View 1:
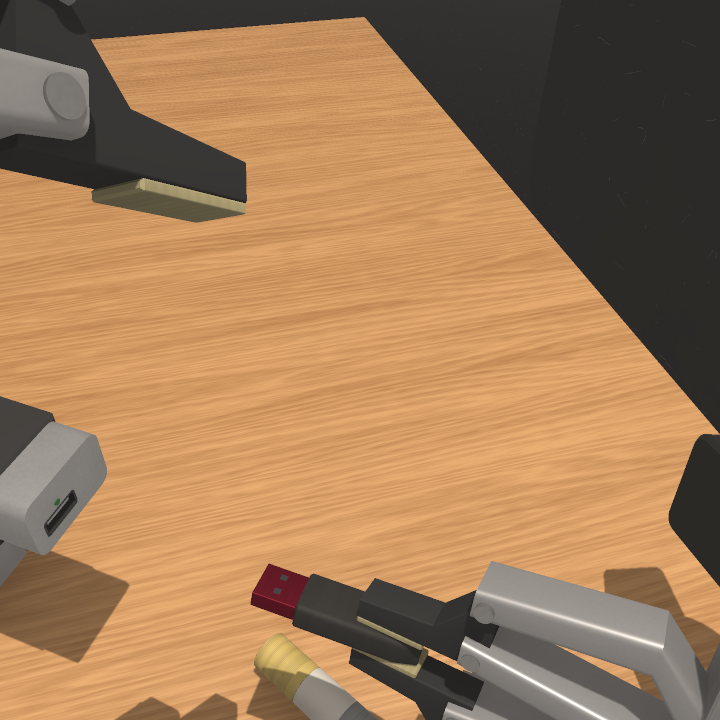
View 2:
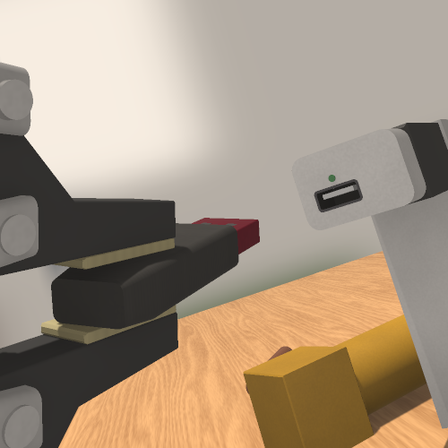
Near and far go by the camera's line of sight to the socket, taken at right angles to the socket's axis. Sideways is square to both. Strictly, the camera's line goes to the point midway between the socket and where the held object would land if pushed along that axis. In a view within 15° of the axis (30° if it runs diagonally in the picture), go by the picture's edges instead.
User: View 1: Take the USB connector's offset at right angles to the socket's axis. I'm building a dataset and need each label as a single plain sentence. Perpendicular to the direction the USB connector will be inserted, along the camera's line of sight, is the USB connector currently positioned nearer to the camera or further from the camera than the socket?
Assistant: It is positioned further from the camera.
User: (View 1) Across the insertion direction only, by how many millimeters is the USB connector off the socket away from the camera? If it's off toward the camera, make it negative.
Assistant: +0.8 mm
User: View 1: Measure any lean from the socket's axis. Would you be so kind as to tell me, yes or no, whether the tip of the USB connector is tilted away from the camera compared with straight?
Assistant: No
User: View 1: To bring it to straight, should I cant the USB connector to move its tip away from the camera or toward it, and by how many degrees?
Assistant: Tip away from the camera, 6°
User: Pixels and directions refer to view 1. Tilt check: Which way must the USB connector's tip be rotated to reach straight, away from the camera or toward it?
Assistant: The tip must be rotated 6° away from the camera.
